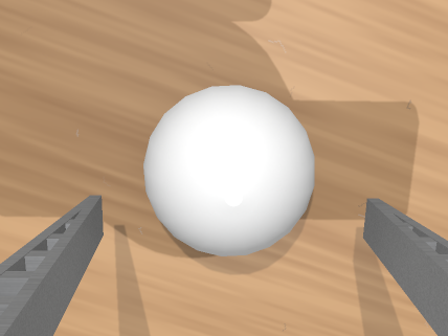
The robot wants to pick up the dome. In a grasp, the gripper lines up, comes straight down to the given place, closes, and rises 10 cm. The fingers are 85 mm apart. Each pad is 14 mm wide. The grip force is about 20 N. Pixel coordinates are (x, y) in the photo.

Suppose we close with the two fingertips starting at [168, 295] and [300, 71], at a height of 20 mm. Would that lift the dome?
No
